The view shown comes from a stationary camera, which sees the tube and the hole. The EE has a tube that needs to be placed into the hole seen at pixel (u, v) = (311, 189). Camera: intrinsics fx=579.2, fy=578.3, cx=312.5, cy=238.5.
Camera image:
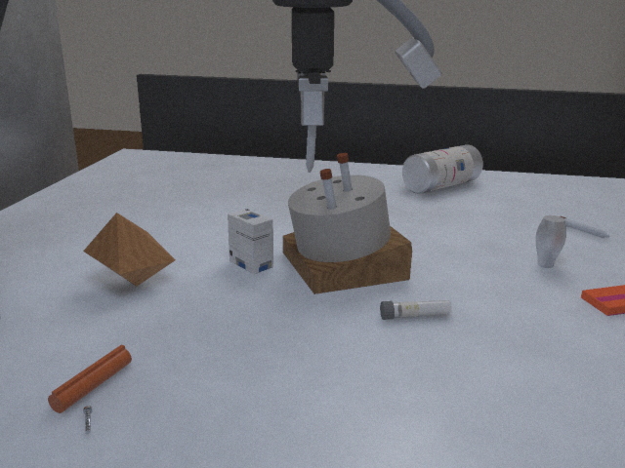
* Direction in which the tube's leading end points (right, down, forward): [-0.06, 0.96, 0.25]

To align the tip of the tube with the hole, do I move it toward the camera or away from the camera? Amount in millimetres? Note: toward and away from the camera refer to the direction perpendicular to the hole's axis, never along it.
Hard to tell from this view: somewhere between 22.0 mm toward and 10.0 mm toward. A closer look or another angle would help.
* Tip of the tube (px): (309, 172)
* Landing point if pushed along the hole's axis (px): (311, 184)
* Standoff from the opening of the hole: 13.0 mm

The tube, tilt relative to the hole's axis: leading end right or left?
Left

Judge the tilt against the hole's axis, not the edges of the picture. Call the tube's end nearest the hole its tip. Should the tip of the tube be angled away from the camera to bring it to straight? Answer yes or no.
yes
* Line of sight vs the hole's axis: 69°
